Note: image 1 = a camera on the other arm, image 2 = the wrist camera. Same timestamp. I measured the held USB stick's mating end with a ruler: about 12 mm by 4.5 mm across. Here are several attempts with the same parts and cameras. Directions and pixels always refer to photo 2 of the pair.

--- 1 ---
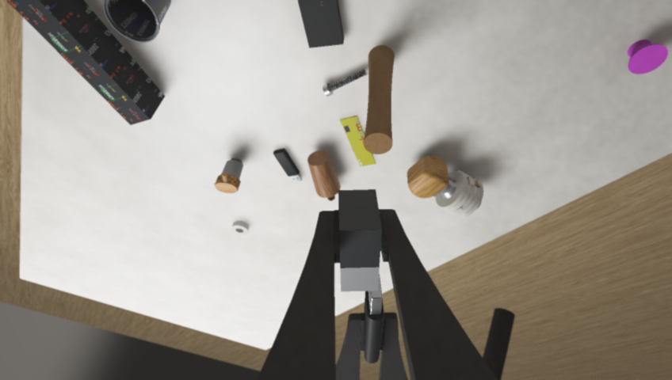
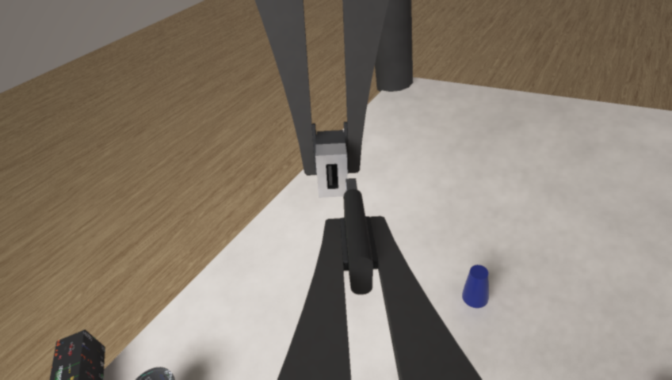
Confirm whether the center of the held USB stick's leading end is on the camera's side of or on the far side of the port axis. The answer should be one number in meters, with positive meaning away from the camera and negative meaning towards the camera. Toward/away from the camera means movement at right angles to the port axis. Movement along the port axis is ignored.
0.001
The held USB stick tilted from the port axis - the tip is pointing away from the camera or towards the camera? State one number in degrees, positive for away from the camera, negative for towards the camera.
-3
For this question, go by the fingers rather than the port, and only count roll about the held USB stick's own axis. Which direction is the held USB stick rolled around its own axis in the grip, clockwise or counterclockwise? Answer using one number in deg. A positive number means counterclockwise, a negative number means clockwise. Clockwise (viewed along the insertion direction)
0
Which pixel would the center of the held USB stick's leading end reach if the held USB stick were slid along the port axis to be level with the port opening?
[349, 177]

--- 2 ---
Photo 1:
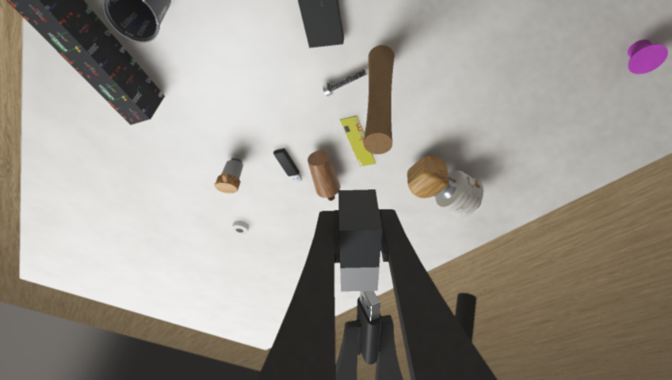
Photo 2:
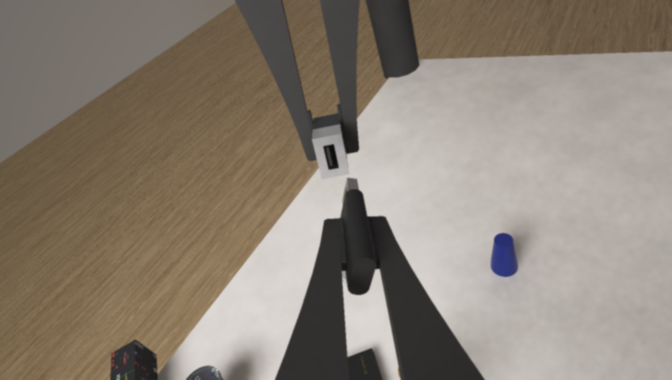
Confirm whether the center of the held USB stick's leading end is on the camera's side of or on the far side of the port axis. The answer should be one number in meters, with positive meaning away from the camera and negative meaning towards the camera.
0.005
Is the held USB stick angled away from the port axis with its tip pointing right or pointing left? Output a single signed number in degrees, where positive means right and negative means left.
-1
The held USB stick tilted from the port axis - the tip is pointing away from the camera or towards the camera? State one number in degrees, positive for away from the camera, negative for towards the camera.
-3
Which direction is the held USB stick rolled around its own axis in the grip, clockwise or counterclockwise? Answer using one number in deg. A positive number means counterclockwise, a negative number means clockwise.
-12
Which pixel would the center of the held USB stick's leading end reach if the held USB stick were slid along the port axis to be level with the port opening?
[346, 166]
